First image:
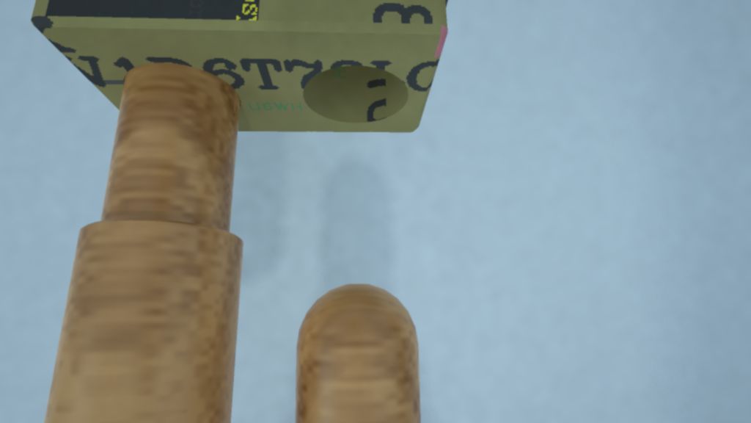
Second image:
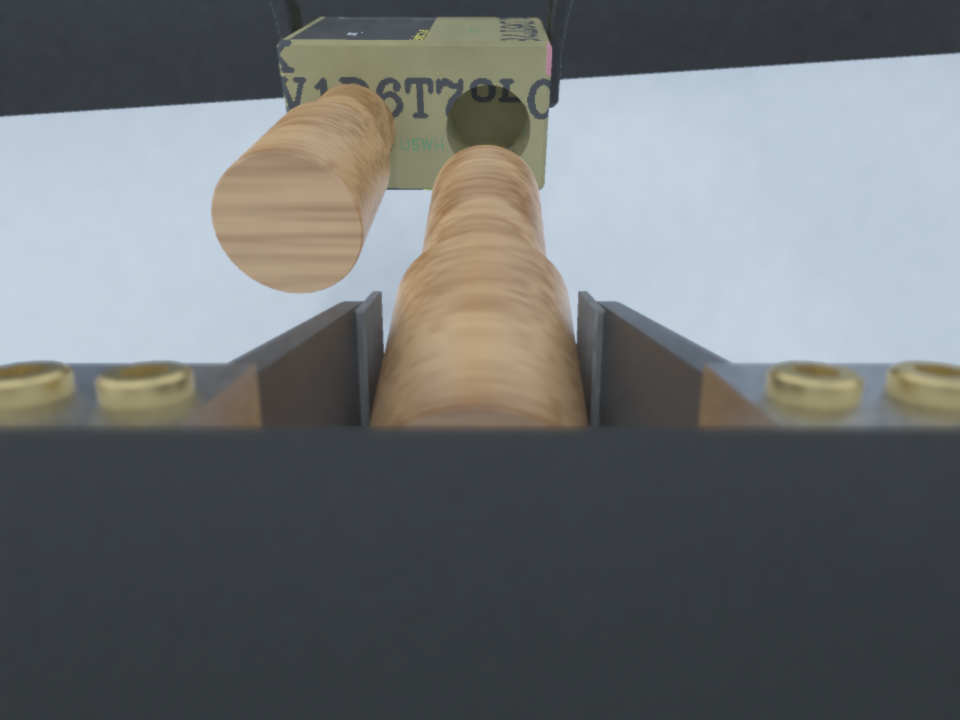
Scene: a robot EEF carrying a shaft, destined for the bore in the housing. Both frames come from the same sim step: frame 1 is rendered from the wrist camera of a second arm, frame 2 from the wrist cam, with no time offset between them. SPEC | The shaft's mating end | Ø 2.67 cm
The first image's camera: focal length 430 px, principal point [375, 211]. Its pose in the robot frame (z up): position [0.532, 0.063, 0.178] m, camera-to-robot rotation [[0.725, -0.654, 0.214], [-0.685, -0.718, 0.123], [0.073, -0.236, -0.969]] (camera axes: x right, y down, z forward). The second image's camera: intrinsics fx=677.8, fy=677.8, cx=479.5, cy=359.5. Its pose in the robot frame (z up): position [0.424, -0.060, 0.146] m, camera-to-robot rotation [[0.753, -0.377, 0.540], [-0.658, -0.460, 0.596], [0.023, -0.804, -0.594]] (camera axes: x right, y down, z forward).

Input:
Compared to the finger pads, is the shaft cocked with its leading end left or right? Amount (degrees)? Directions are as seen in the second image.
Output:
1 deg right

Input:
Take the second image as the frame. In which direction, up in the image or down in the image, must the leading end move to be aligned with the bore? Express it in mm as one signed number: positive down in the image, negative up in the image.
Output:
-0.1

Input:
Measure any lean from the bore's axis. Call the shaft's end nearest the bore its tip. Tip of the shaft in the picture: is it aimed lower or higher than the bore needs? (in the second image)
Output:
higher

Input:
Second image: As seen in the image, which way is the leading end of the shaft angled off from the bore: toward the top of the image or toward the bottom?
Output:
top

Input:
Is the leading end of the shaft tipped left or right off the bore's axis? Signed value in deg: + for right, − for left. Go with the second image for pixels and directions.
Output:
0
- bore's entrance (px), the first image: [356, 97]
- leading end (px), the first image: [357, 284]
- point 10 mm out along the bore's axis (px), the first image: [356, 132]
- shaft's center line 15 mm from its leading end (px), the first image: [357, 353]
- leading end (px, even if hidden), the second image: [486, 178]
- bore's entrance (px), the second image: [488, 129]
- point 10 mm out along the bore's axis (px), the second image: [488, 138]
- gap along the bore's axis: 47.9 mm
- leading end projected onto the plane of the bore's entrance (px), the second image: [488, 130]
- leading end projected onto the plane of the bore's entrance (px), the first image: [356, 97]
